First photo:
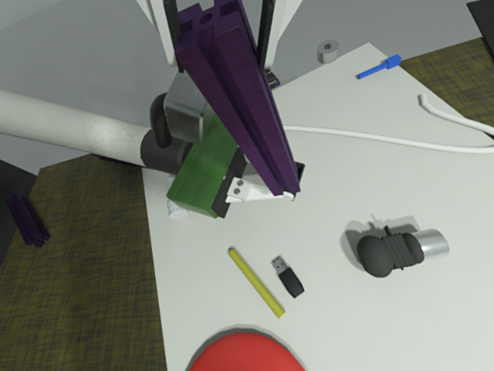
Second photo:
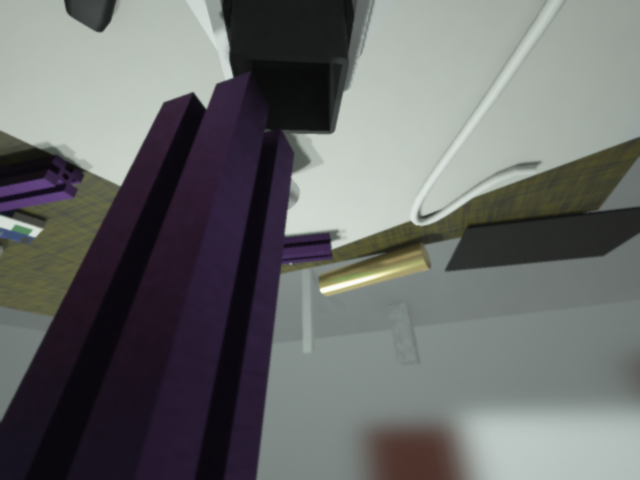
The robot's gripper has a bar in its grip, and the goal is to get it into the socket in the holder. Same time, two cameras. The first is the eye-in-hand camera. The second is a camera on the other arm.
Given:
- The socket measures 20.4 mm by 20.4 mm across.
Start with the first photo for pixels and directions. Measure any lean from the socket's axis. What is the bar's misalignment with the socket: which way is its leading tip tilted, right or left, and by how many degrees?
Right, 14 degrees
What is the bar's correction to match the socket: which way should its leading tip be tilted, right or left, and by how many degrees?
Left, 14 degrees
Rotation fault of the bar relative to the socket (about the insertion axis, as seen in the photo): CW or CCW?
CCW
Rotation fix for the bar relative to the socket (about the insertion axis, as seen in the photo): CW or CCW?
CW
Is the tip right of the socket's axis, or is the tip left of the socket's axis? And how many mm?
left, 0.4 mm
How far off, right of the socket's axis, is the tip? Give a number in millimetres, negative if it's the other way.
-0.4
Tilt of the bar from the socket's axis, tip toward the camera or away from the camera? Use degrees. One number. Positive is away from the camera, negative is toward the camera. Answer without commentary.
+4
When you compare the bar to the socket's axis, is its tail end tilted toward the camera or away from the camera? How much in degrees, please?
toward, 4°
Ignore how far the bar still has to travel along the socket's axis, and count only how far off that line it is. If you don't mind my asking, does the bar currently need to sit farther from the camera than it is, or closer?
farther
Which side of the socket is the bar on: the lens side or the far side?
the lens side
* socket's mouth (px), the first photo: [288, 172]
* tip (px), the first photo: [285, 182]
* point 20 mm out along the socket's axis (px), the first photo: [290, 159]
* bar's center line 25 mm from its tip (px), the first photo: [278, 167]
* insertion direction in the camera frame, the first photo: [0.08, 0.39, 0.92]
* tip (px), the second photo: [234, 129]
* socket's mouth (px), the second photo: [290, 100]
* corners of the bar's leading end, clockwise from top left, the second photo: [163, 102], [250, 71], [294, 153], [222, 170]
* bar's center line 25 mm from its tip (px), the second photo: [207, 224]
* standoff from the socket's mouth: 7.2 mm
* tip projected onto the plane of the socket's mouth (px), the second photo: [235, 102]
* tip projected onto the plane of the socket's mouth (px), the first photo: [284, 185]
